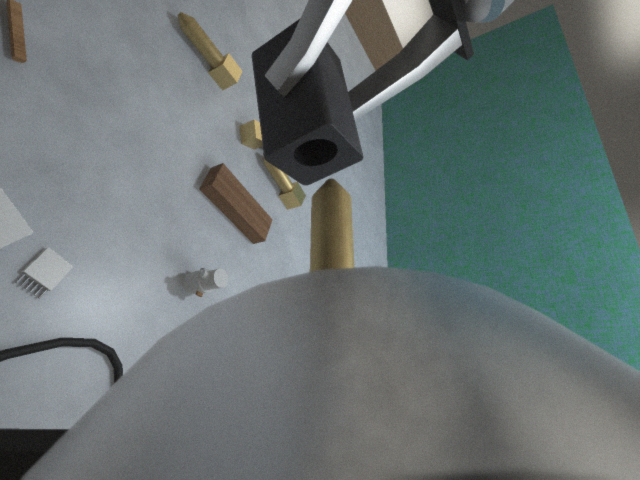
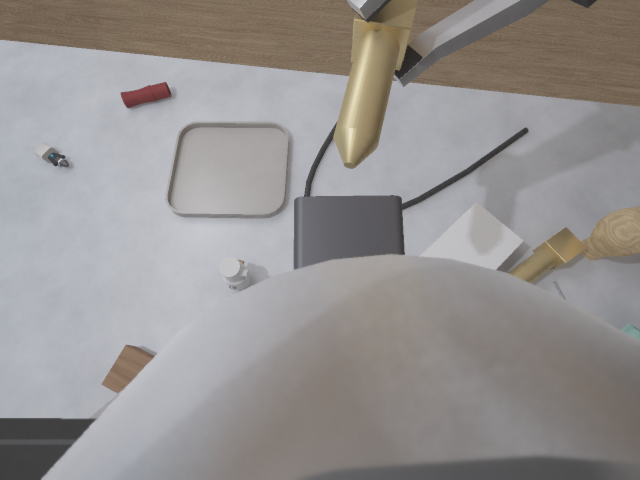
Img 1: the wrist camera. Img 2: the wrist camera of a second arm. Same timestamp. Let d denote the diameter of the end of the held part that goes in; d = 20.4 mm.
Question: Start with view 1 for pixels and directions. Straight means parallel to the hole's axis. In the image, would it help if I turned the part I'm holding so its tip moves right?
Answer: No

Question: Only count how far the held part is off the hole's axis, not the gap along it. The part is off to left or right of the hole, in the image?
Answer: Right

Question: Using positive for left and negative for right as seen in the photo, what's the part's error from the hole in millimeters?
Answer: -5.3 mm

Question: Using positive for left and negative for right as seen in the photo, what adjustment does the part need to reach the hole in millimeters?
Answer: +5.3 mm

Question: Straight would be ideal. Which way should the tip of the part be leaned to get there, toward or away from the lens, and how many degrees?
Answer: Toward the lens, 11.6°

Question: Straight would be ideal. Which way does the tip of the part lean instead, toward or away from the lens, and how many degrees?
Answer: Away from the lens, 11.6°

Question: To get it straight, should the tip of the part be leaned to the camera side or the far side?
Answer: Lean it 11.6° to the camera side.
